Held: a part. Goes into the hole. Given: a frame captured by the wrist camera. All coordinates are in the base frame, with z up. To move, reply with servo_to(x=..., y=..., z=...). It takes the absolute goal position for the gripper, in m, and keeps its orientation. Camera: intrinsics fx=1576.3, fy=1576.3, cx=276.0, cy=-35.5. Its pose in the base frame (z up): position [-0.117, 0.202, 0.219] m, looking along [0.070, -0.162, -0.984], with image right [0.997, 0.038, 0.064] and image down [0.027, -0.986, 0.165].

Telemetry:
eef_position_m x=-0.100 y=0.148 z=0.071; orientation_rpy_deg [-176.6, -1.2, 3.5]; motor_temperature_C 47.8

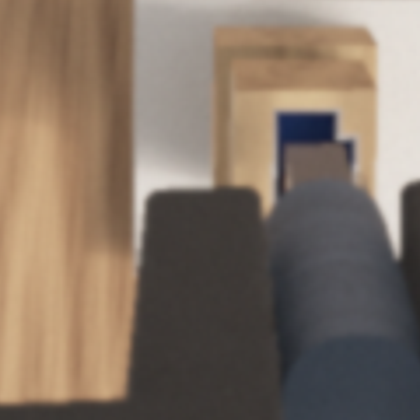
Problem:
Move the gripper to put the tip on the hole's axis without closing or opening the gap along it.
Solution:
servo_to(x=-0.100, y=0.148, z=0.071)
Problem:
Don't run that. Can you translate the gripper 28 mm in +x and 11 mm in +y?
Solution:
servo_to(x=-0.072, y=0.159, z=0.071)
